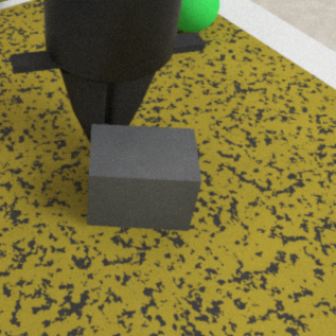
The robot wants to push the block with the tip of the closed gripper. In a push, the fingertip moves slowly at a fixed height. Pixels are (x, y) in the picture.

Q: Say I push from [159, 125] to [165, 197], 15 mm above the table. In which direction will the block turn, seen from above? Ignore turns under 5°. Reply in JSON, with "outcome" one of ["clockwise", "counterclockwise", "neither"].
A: {"outcome": "clockwise"}
